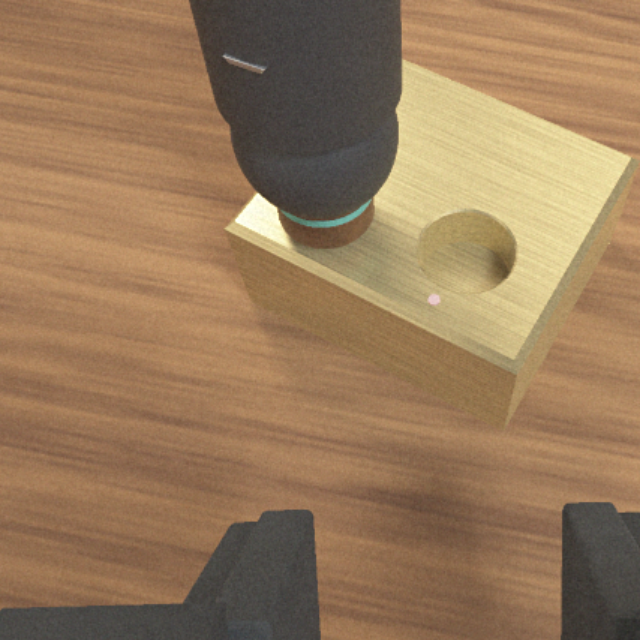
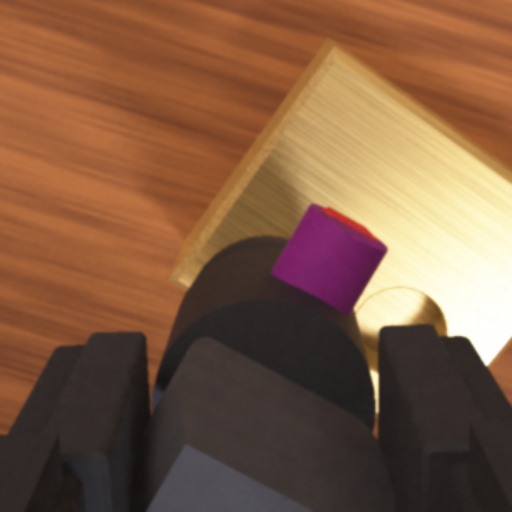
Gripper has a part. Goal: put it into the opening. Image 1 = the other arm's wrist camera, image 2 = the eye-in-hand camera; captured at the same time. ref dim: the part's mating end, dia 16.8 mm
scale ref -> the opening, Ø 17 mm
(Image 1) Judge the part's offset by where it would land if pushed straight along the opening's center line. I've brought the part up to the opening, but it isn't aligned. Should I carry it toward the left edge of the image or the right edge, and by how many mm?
The right edge, 24 mm

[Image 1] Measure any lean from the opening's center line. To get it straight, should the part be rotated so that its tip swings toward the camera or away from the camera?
Away from the camera

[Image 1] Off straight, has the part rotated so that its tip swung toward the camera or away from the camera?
Toward the camera

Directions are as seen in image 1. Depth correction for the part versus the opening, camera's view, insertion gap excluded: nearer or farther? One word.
nearer

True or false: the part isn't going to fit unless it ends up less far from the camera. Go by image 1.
True
